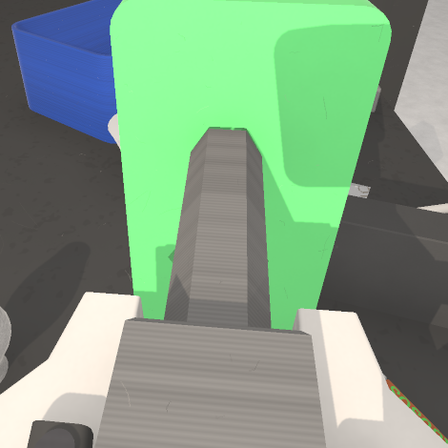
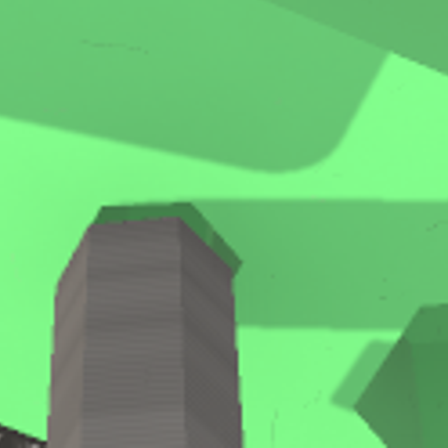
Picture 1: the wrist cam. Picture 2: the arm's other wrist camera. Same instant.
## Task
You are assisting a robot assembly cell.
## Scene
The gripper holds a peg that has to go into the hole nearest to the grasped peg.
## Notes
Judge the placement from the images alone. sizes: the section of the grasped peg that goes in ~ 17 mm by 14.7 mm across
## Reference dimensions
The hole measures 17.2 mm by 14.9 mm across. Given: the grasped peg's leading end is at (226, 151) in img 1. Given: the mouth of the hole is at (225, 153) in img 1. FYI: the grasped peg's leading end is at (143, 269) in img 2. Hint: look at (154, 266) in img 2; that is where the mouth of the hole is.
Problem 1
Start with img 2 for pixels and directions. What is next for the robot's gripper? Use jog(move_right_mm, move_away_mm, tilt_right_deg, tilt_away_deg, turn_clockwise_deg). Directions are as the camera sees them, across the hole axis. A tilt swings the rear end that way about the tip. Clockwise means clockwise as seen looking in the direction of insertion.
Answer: jog(1.0, 0.3, -3, -4, 1)
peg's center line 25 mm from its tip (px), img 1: (221, 235)
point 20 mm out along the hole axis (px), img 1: (228, 211)
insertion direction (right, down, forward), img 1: [0.03, -0.53, 0.85]
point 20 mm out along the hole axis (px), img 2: (143, 442)
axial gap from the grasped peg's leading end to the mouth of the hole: 0.9 mm
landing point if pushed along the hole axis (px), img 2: (144, 262)
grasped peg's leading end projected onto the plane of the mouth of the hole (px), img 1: (226, 149)
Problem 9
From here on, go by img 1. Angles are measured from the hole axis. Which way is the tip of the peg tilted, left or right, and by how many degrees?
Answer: Right, 3 degrees
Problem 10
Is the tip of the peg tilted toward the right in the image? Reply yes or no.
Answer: yes
